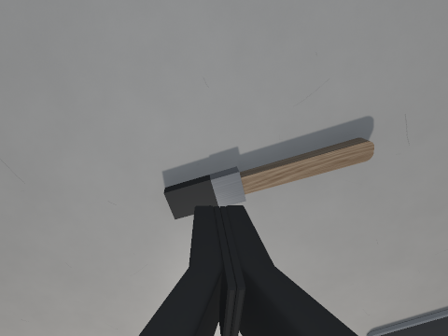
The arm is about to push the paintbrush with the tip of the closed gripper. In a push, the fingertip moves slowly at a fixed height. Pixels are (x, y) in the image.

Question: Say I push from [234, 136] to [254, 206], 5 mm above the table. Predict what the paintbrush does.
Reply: It slides, and turns counterclockwise by about 30° (seen from above).
